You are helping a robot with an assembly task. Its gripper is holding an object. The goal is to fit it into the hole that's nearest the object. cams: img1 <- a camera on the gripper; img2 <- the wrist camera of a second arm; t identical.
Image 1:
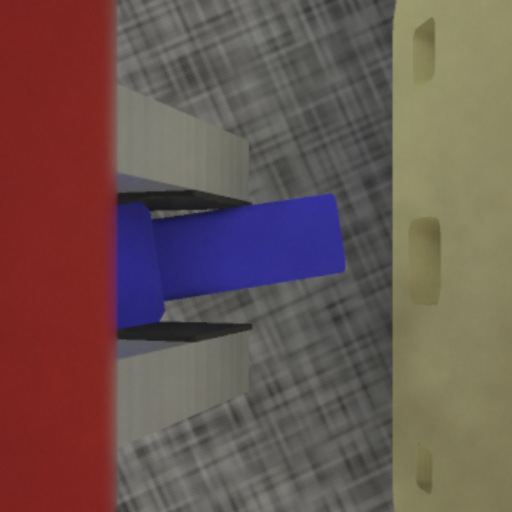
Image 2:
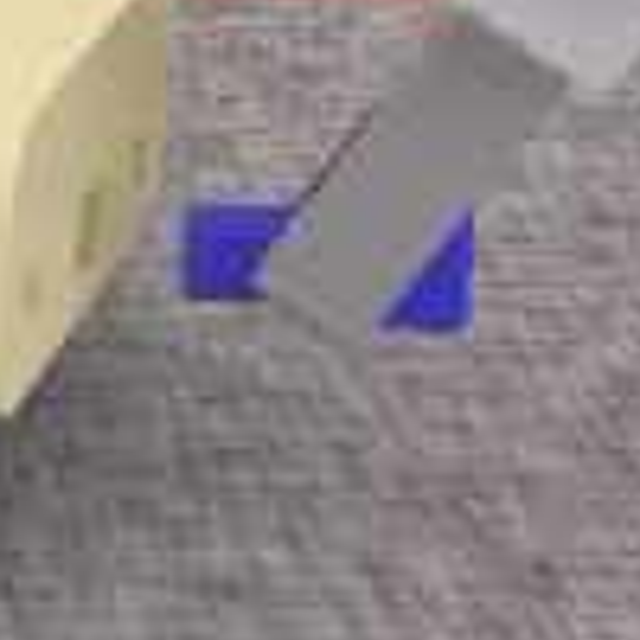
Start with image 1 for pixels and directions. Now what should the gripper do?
Swing the object's tail end 8.5° toward the top of the picture and 6.2° to the far side, pivoting on its tip. Shift the object 3.2 mm toward the bottom of the picture. Then guide it straight in.

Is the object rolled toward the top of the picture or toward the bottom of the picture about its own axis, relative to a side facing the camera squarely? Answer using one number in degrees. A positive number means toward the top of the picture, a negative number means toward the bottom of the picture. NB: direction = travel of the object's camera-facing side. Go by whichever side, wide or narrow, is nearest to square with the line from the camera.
-0.6
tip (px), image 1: [326, 234]
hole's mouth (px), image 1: [423, 261]
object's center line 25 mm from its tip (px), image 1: [122, 265]
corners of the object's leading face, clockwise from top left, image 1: [307, 199], [335, 192], [347, 272], [318, 272]
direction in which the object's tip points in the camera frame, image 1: [0.97, -0.15, 0.18]
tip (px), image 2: [184, 251]
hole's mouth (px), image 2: [89, 226]
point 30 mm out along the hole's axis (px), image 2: [343, 271]
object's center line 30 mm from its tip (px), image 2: [452, 257]
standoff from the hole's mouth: 12.1 mm
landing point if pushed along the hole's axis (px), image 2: [83, 233]
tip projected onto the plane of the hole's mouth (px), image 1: [424, 234]
